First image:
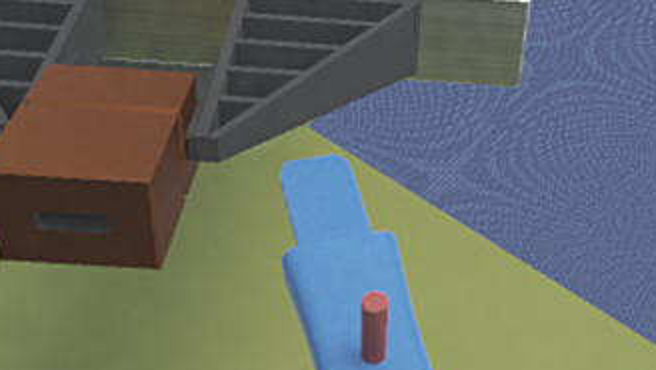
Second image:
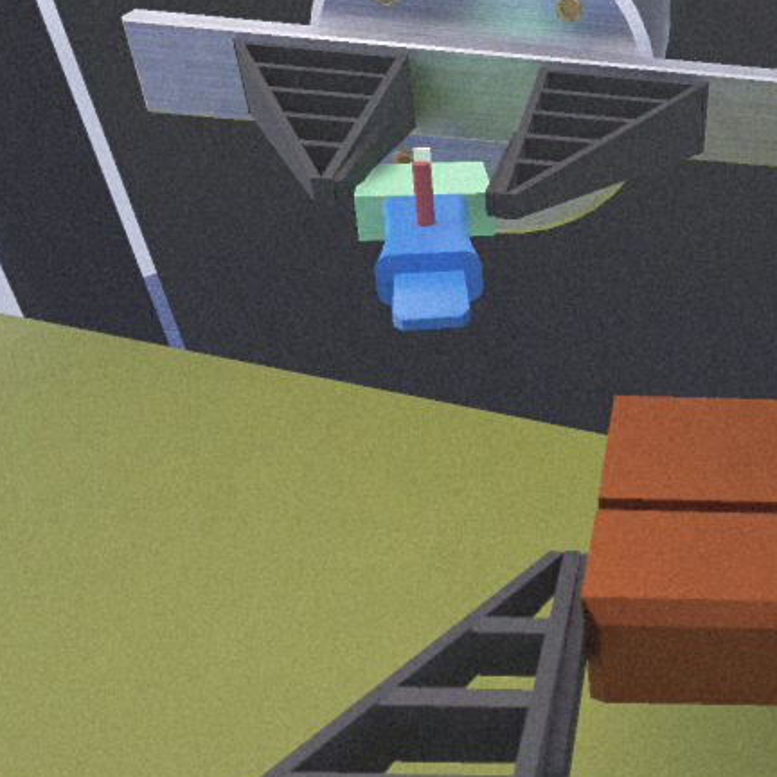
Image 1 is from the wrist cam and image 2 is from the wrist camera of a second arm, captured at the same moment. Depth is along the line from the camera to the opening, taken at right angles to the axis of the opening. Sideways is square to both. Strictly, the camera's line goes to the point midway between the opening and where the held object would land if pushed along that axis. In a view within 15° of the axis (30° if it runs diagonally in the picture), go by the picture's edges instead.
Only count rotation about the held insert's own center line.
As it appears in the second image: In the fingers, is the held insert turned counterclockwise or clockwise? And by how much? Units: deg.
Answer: 3° counterclockwise
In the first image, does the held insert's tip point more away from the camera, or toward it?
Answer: away
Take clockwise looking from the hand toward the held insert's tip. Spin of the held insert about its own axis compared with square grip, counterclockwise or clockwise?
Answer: clockwise
